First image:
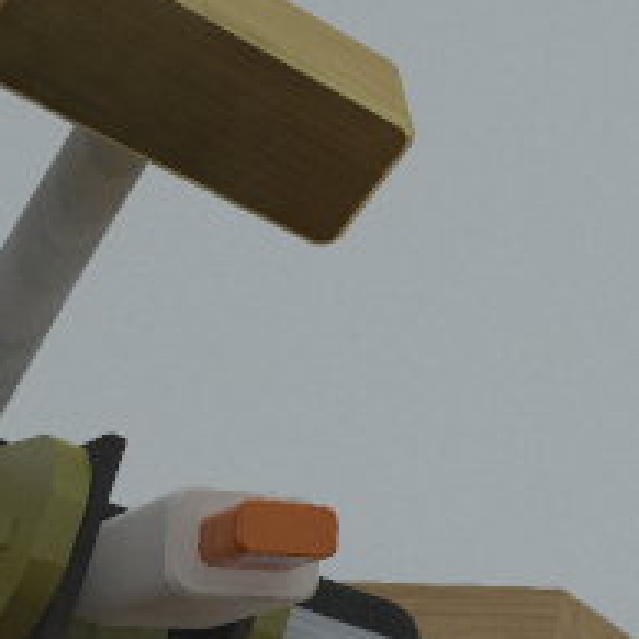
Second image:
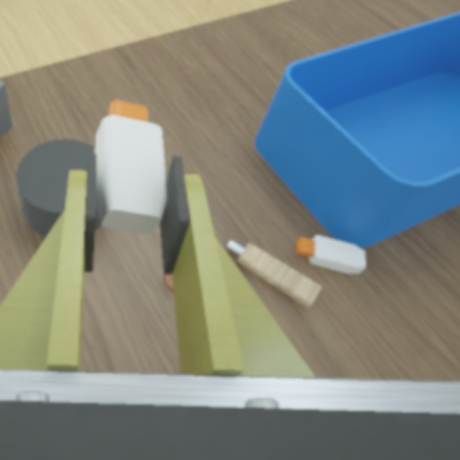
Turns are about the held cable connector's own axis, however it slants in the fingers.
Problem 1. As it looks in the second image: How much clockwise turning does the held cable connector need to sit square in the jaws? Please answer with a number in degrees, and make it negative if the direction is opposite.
-14
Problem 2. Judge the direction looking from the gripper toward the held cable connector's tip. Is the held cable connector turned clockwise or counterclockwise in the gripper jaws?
Clockwise
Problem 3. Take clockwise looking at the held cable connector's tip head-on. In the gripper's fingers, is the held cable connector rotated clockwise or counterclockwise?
Counterclockwise
